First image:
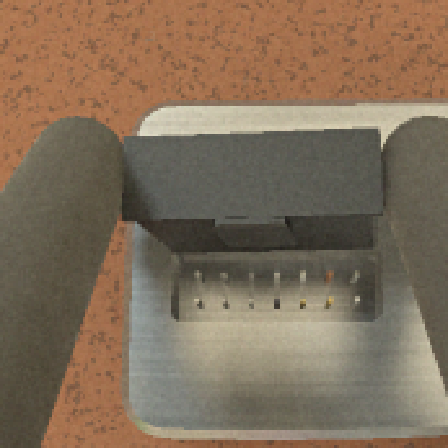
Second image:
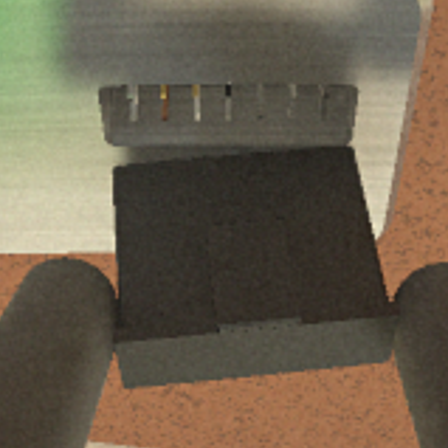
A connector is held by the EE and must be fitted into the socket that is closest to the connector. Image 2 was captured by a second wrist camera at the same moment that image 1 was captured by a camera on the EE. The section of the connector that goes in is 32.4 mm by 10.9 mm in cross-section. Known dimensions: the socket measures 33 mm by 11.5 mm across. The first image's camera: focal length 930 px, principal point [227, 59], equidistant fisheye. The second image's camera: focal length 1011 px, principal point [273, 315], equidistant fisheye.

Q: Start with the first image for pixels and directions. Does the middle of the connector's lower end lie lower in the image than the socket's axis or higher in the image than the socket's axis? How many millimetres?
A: 11 mm higher
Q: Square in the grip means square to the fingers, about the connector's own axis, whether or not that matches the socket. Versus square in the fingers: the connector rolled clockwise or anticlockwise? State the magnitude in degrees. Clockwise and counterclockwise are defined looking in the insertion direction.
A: 0.0 degrees
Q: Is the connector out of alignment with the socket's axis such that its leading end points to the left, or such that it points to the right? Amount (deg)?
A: 6.0 degrees right
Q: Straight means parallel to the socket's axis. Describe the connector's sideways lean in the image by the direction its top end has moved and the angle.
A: Left, 6.0°
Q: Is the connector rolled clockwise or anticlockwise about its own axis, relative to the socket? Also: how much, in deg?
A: 0.2 degrees anticlockwise
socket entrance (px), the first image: [277, 286]
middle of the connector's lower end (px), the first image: [272, 217]
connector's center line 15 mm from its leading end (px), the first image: [261, 196]
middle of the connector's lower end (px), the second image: [233, 179]
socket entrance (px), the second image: [228, 115]
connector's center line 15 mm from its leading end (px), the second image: [246, 269]
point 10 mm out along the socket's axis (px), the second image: [228, 174]
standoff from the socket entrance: 2 mm
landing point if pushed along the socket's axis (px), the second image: [233, 168]
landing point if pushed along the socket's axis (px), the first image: [272, 220]
